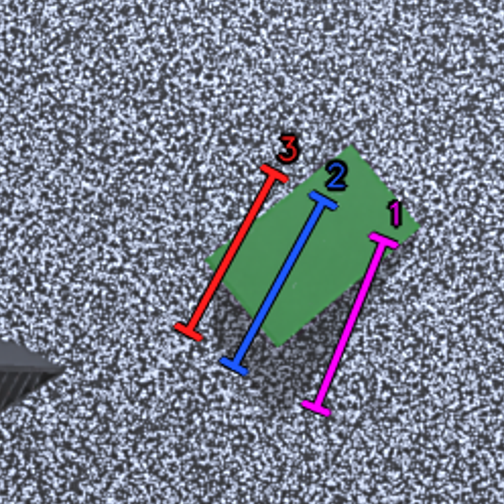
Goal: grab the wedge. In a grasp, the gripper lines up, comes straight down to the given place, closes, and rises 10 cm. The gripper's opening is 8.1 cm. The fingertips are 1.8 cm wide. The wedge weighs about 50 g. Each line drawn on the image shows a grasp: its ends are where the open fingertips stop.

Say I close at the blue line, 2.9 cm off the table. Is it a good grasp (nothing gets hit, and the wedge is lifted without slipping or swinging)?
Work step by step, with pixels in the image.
Open fingertips: (233, 366) and (323, 200)
Way in: clear.
Between the pads: nothing. They close 0.5 cm short of it.
Answer: No
